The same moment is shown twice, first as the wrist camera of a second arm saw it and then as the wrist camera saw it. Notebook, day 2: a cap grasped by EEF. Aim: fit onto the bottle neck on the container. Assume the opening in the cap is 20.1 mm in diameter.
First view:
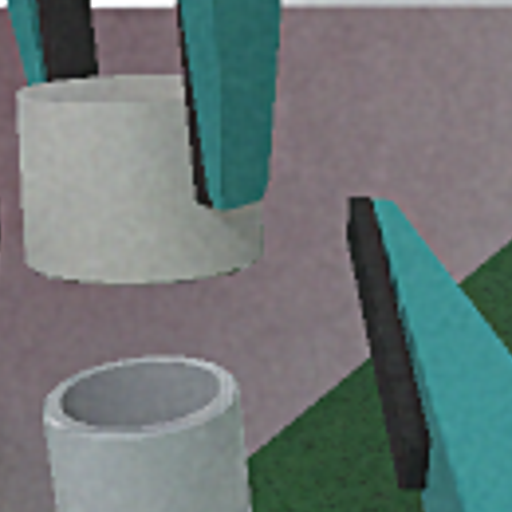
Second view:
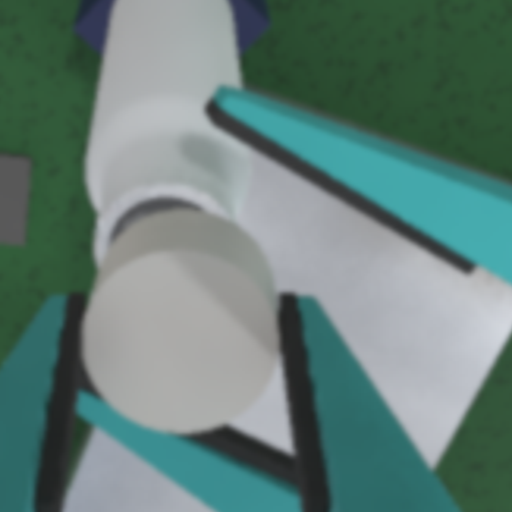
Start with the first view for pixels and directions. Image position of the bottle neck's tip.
[140, 393]

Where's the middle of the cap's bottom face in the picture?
[144, 257]

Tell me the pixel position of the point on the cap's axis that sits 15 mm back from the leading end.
[138, 100]

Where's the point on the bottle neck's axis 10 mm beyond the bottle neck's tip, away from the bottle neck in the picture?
[128, 298]

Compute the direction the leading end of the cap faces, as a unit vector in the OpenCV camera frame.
[0.03, 0.98, 0.21]

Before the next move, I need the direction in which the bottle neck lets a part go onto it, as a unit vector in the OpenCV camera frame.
[0.11, 0.95, 0.30]

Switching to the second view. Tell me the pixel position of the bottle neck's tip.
[166, 251]

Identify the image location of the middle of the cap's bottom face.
[185, 294]

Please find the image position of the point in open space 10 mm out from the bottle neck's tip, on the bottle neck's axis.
[165, 284]

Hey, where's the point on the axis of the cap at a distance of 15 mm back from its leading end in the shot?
[180, 340]

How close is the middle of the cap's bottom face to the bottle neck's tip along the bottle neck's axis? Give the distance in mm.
14.6 mm

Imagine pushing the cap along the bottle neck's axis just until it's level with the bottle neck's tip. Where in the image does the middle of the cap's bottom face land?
[185, 245]

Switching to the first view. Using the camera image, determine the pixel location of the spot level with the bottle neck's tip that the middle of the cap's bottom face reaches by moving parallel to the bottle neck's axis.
[161, 397]

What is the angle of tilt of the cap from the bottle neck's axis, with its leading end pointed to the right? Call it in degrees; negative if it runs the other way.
-4.6

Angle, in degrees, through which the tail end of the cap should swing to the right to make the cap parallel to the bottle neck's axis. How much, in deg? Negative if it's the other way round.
-4.6

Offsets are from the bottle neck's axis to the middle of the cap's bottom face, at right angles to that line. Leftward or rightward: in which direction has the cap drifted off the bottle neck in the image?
Rightward

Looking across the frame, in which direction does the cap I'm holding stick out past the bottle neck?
To the right.

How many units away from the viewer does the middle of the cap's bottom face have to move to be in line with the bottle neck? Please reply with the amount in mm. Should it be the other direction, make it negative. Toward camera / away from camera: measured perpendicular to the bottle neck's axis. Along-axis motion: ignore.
1.8

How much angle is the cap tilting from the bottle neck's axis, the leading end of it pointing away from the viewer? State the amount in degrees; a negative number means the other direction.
-5.3
